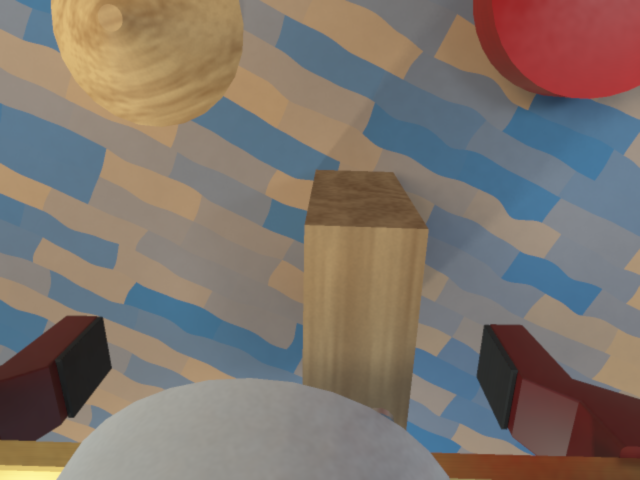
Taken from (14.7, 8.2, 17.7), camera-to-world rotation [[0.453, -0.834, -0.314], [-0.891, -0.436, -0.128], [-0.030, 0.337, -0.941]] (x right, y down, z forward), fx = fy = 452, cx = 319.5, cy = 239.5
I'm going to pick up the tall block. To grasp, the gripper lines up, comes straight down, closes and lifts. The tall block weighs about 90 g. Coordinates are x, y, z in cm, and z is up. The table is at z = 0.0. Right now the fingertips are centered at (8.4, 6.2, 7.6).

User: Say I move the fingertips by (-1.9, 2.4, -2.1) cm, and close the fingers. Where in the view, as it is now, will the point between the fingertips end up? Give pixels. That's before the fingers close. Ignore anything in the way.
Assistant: (201, 324)

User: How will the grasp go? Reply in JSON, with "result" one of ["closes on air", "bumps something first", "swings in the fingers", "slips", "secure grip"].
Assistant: {"result": "bumps something first"}

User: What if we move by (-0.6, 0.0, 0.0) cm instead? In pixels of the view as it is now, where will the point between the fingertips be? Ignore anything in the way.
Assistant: (282, 363)

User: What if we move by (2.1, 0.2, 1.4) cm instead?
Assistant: (320, 306)

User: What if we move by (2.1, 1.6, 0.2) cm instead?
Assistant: (269, 257)

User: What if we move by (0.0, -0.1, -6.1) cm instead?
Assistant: (309, 260)
